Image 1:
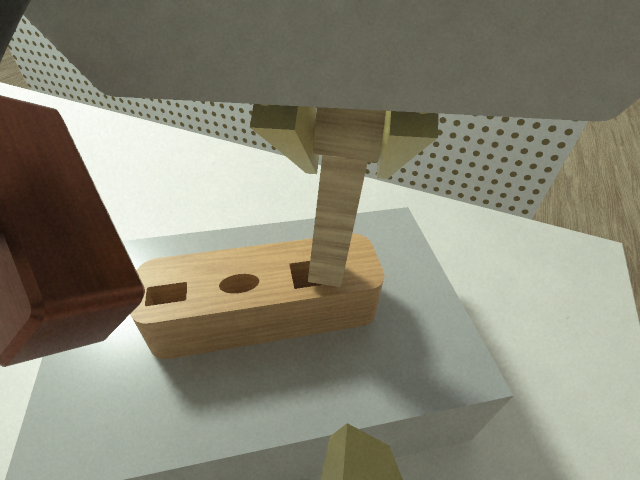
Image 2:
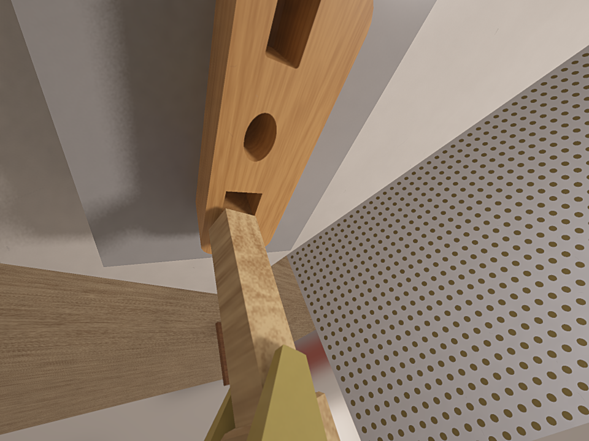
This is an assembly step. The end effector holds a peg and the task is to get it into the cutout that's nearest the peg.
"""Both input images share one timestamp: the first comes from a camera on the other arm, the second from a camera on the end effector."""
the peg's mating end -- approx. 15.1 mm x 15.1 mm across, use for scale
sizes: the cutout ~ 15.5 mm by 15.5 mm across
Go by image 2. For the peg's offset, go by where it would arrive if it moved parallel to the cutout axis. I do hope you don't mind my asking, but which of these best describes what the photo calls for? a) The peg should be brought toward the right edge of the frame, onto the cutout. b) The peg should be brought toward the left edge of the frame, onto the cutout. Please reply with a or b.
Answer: a

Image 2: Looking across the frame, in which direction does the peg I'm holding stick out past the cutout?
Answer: To the left.

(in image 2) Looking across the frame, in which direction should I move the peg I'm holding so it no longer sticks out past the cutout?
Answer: To the right.

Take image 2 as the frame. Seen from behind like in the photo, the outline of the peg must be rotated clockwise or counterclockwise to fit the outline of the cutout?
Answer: counterclockwise

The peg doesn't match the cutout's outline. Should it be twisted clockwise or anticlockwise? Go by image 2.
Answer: anticlockwise

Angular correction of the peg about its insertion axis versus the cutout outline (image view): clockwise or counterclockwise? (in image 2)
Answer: counterclockwise

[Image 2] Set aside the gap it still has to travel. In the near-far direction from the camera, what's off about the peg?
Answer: It's too far from the camera.

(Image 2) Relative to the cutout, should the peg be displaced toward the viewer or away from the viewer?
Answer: Toward the viewer

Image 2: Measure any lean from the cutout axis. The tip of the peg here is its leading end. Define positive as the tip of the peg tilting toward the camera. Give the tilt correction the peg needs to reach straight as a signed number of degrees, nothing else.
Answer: -3

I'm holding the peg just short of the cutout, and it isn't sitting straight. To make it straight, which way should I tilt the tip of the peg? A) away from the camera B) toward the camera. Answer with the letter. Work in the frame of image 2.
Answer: A
